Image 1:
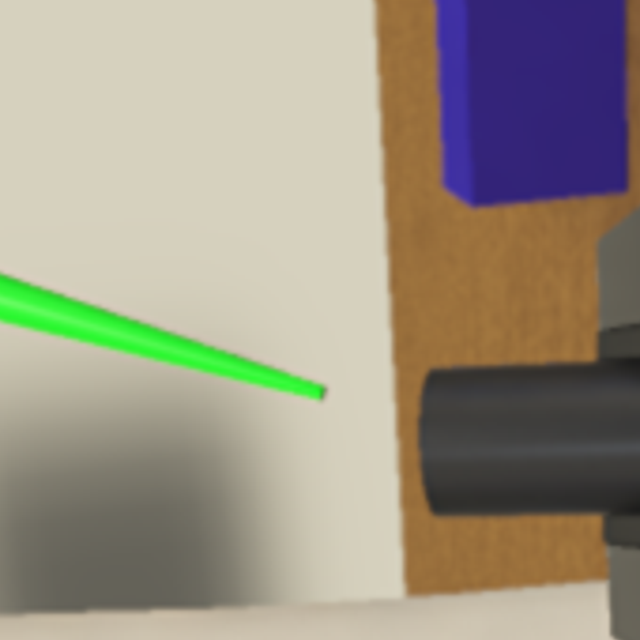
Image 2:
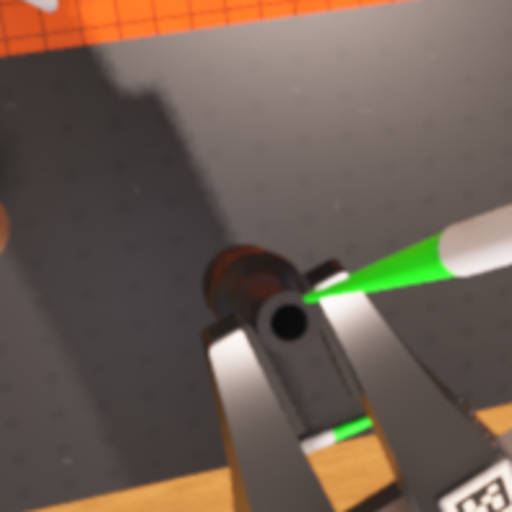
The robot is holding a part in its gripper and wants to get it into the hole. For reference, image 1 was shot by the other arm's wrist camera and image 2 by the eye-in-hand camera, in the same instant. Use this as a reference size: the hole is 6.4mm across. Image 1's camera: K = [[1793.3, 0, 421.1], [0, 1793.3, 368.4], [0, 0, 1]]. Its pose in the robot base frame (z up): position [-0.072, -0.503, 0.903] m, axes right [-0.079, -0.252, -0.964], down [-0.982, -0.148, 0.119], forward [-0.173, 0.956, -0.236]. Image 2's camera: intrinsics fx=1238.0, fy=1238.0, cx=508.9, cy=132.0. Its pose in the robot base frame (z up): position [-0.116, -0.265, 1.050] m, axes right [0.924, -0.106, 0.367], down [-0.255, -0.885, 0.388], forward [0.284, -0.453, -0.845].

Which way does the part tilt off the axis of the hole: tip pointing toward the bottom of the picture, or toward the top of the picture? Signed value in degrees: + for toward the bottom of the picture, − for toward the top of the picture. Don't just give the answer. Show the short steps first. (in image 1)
Tip at [323, 393]
20 mm back along its center line: [82, 322]
If it were straight, that would be at [68, 403]
The difference has a component of 80.5 px toward the top of the picture
At about 13.22 px/mm, that's 80.5 / 13.22 = 6.1 mm
Its back end leans asin(6.1 / 20) = 18° that way, so its tip points toward the bottom of the picture
So: 18
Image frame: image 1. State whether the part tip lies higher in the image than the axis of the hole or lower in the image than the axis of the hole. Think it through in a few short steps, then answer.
Tip at [323, 393], hole at [435, 442]
Gap along the axis ≈ 9.0 mm
Pushed straight in, it lands at [444, 389]
Its miss has a component of 53.1 px toward the top of the picture
Scale that way ≈ 14.12 px/mm
Offset = 53.1 / 14.12 = 3.8 mm
So: higher
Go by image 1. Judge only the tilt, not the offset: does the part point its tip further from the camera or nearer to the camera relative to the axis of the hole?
nearer
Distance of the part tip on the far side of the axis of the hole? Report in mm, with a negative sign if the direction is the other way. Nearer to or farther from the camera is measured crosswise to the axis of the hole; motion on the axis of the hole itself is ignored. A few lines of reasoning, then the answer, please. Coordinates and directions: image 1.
Tip at [323, 393], hole at [435, 442]
Gap along the axis ≈ 9.0 mm
Pushed straight in, it lands at [444, 389]
Its miss has a component of 10.1 px further from the camera
Scale that way ≈ 3.05 px/mm
Offset = 10.1 / 3.05 = 3.3 mm
So: 3.3
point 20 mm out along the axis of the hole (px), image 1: [166, 450]
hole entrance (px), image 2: [289, 322]
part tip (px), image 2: [306, 298]
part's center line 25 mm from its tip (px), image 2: [370, 278]
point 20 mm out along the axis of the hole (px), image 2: [303, 334]
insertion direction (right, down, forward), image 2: [-0.28, 0.06, 0.96]
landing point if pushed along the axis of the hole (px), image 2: [300, 294]
